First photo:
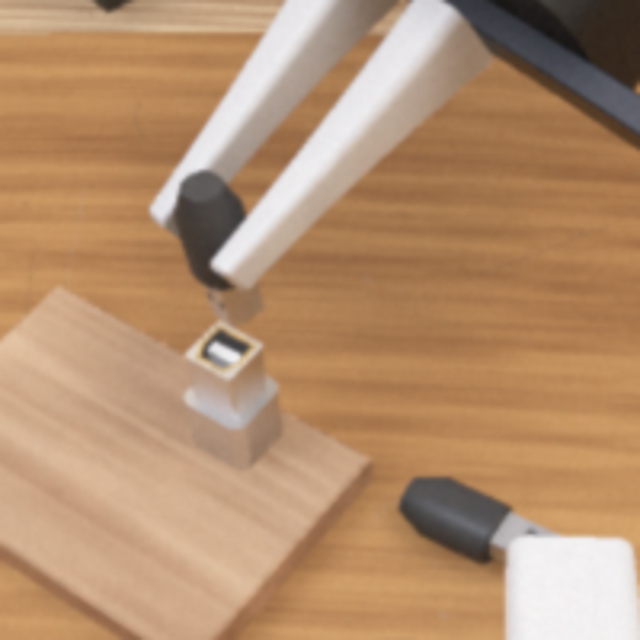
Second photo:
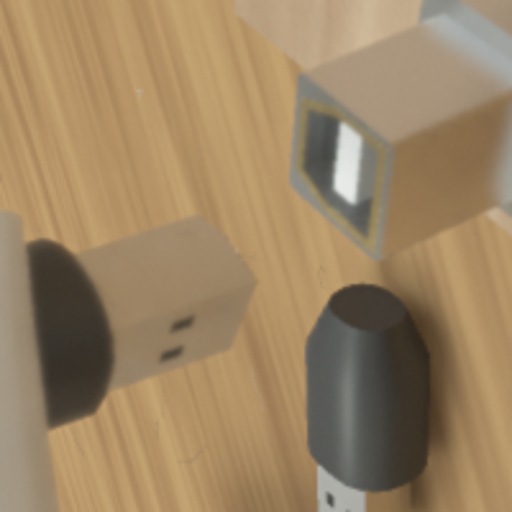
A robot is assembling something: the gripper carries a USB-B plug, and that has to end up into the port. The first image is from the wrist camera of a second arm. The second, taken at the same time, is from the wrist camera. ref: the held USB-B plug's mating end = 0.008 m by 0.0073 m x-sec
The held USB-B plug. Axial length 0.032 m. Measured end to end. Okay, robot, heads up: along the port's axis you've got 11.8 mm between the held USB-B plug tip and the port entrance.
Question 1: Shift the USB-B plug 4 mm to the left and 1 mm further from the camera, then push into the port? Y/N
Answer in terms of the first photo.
No. Tilt the USB-B plug's rear end 5 deg to the right, pivoting on its tip. Twist it 12 deg anticlockwise, as seen from its rear end. Then make that move, and slide it straight in.
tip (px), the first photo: [237, 310]
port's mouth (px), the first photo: [223, 350]
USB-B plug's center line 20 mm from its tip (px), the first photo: [215, 235]
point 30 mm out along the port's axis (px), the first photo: [205, 242]
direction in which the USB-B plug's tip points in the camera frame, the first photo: [0.09, 0.53, 0.84]
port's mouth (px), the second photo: [338, 167]
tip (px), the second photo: [219, 275]
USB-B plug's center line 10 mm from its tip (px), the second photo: [96, 317]
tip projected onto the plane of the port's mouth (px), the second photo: [352, 216]
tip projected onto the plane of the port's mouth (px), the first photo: [243, 350]
